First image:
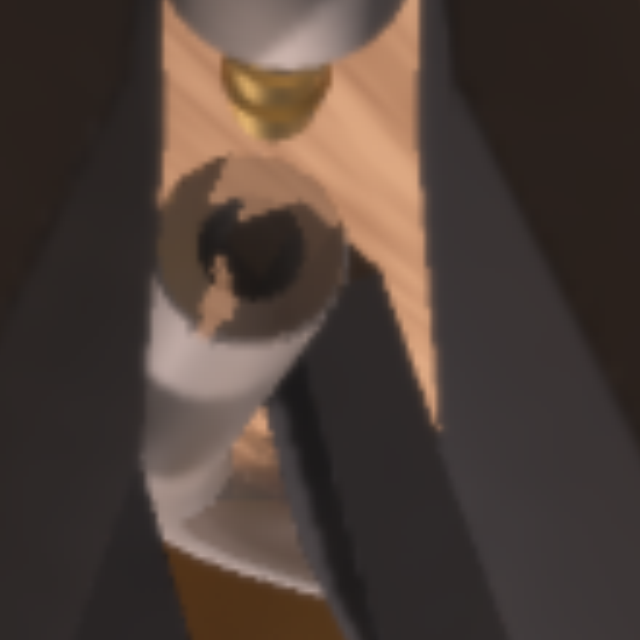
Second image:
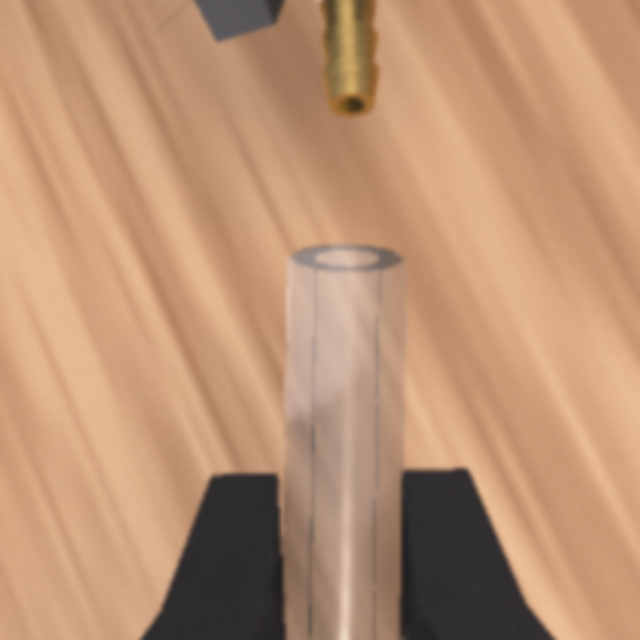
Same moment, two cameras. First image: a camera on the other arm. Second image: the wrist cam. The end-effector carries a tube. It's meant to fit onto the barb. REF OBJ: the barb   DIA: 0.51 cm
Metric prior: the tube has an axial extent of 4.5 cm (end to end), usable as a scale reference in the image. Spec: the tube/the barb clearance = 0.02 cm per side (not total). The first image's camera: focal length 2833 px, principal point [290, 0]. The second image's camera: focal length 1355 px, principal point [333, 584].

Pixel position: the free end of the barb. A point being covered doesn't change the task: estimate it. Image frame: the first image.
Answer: [273, 102]
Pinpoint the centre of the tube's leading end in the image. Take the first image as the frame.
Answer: [251, 248]
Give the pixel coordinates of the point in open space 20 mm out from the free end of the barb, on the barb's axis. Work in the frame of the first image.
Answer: [259, 272]
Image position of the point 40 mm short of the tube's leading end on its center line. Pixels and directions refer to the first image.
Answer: [164, 405]
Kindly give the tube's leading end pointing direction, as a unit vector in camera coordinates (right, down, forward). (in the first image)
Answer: [0.15, -0.33, -0.93]
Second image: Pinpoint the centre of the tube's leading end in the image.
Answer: [347, 258]
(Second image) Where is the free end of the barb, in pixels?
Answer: [352, 105]
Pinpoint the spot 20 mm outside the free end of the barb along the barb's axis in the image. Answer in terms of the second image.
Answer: [359, 320]
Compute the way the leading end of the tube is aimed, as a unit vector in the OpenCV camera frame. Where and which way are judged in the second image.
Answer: [0.02, -1.00, 0.01]
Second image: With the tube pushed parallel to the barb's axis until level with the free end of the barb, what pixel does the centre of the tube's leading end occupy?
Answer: [341, 101]
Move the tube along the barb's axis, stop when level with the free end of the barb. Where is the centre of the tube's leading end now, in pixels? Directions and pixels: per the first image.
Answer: [260, 120]
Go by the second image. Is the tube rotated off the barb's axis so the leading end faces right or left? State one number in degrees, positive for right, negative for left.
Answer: 3
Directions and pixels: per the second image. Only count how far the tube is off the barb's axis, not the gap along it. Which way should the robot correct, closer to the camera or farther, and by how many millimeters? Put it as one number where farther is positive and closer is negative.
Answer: +1 mm
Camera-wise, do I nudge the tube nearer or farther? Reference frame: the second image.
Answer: farther
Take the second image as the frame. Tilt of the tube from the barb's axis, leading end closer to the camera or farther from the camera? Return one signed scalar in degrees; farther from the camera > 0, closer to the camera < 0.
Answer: -11
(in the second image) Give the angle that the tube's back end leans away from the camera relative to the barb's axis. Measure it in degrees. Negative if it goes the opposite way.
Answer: 11
